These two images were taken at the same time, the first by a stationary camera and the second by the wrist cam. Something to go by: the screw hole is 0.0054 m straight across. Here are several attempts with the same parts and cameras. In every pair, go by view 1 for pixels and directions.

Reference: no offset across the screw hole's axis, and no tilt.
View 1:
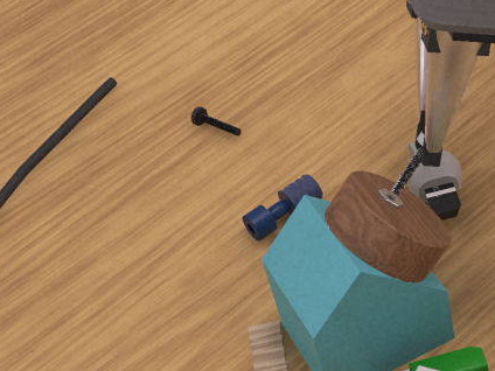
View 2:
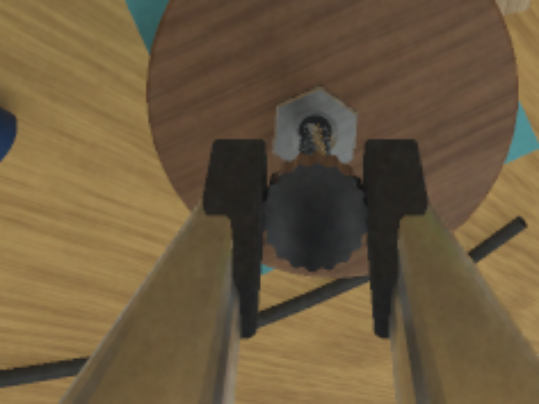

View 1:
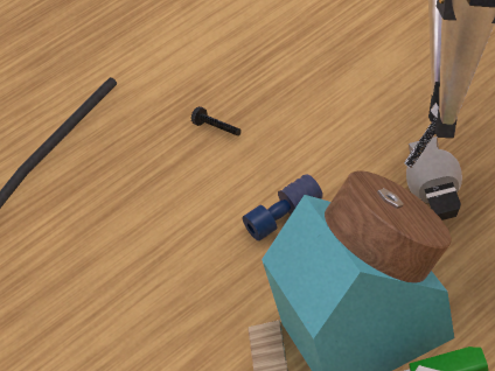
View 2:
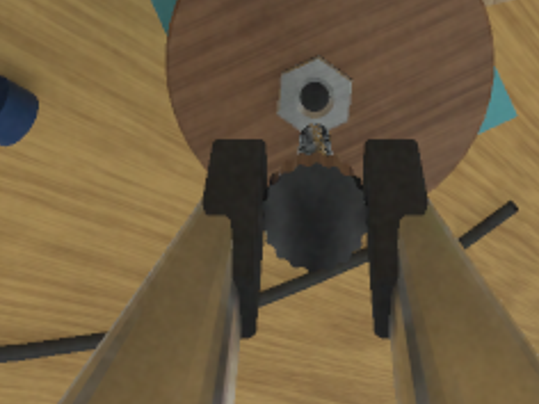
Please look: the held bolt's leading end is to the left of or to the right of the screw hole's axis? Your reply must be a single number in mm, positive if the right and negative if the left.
-2.2

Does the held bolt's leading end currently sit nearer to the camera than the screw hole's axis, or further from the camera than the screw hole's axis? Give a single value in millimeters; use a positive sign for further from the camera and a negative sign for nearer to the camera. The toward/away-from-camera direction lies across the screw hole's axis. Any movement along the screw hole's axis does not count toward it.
-1.0

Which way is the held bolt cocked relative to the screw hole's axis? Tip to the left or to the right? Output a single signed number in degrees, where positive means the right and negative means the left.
0
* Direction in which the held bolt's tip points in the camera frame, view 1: [-0.55, 0.77, 0.33]

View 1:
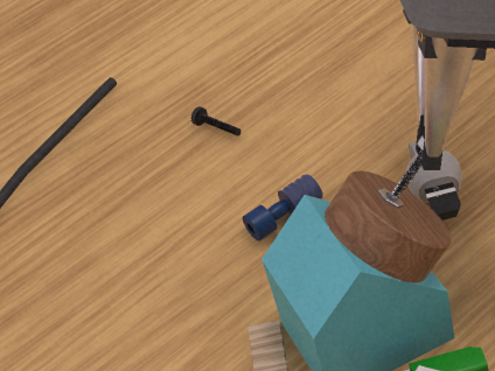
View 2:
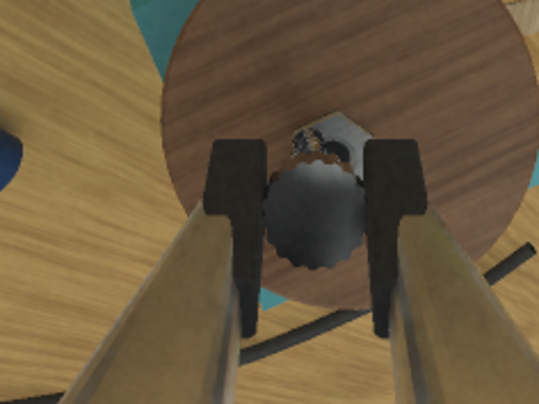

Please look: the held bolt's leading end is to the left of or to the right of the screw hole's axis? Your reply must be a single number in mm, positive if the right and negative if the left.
1.1

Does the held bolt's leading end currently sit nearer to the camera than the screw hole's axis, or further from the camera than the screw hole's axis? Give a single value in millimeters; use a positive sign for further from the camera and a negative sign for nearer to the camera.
4.5

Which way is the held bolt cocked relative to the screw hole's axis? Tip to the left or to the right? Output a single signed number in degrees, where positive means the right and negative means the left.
-1
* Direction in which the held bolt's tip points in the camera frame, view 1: [-0.55, 0.76, 0.36]

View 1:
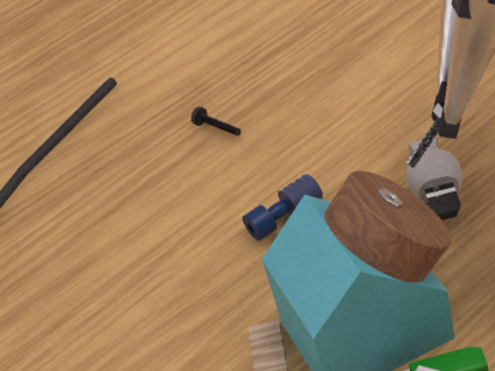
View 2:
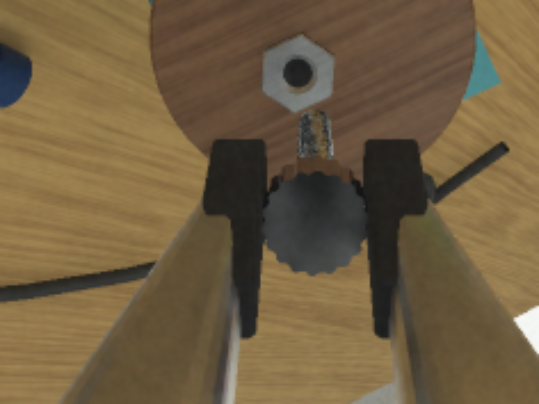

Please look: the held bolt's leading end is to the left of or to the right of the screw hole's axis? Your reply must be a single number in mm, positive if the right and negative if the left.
-1.2

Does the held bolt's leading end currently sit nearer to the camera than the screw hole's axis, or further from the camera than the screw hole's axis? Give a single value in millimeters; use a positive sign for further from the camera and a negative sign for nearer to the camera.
-3.8

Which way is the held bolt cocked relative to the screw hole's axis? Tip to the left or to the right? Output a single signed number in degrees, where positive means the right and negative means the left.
0
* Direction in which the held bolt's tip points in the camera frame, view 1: [-0.55, 0.77, 0.33]

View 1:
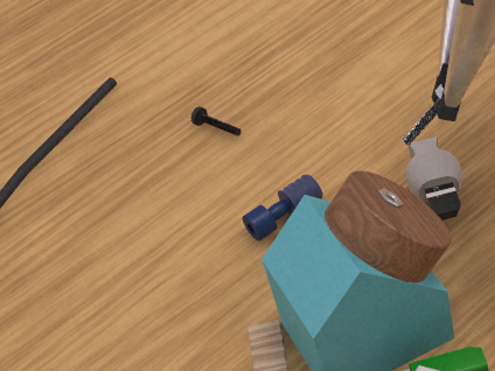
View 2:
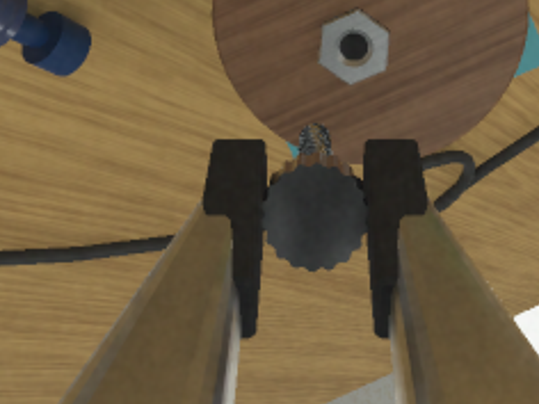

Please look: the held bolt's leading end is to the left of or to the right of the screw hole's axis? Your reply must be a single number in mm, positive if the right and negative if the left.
-9.4

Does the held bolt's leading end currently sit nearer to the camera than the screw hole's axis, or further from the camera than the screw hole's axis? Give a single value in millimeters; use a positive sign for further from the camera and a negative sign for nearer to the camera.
2.8

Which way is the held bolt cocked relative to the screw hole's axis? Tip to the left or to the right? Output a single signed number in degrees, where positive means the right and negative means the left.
-7
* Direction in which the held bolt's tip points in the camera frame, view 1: [-0.64, 0.69, 0.33]
